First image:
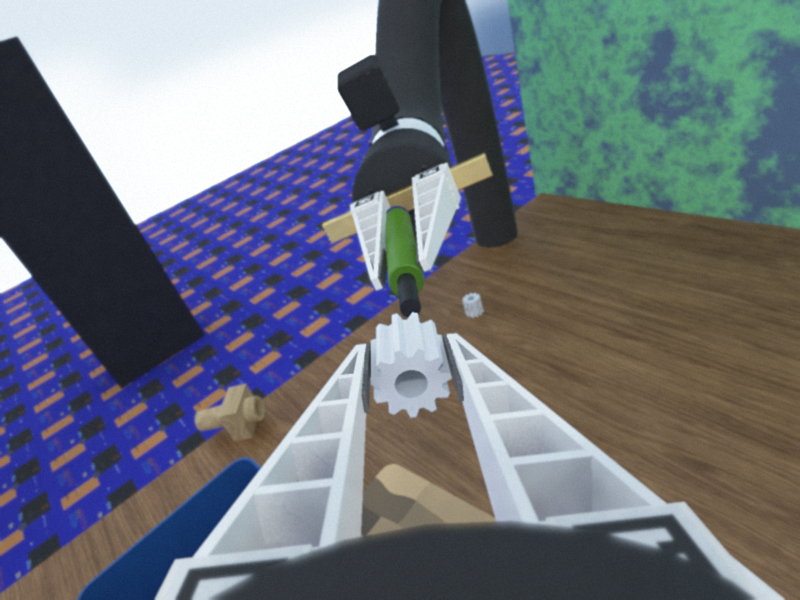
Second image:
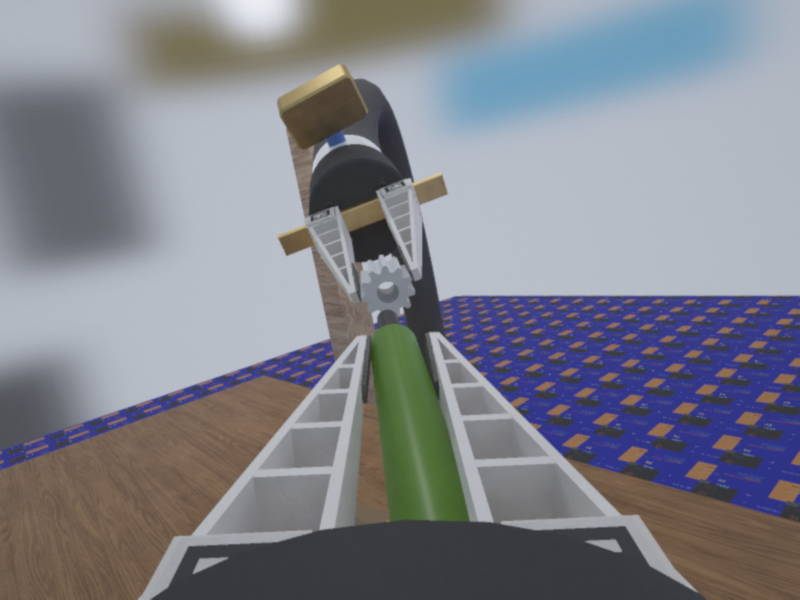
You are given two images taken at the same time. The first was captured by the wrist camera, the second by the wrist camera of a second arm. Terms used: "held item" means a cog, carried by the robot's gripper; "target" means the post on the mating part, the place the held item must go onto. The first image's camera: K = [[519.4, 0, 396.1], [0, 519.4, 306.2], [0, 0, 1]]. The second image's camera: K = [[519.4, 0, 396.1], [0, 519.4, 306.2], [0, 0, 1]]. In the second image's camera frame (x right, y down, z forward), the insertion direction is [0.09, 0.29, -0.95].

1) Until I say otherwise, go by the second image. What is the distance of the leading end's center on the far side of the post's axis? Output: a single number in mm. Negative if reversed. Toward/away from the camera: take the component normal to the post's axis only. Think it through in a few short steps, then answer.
The second image: leading end at (387, 292), post at (387, 319)
The first image: leading end at (406, 344), post at (410, 308)
Let g be the gap along the axis, d the offset away from the second image's camera, and s the offset to the right in the second image
s ≈ 2.7 mm
In the second image it looks 10.6 mm out along the axis: 0.33 g - 0.95 d + 0.02 s = 10.6
In the first image it looks 10.8 mm out along the axis: 0.43 g + 0.9 d + 0.08 s = 10.8
Solving: g = 27.7 mm, d = -1.5 mm
So: -1.5
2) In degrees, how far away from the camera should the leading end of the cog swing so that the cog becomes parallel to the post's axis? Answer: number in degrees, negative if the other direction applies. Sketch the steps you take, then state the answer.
Leading end at (387, 292)
20 mm back along its center line: (384, 280)
If it were straight, that would be at (384, 280)
The difference has a component of 0.0 px towards the camera
At about 2.2 px/mm, that's 0.0 / 2.2 = 0.0 mm
Its tail end leans asin(0.0 / 20) = 0° that way
So: 0
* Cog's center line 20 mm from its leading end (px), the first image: (410, 380)
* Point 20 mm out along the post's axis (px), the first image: (414, 334)
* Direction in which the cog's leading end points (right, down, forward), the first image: [-0.04, -0.42, 0.90]
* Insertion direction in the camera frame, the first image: [-0.04, -0.42, 0.90]
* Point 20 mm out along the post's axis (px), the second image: (383, 303)
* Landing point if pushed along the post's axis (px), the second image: (393, 313)
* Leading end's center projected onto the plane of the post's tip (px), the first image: (402, 306)
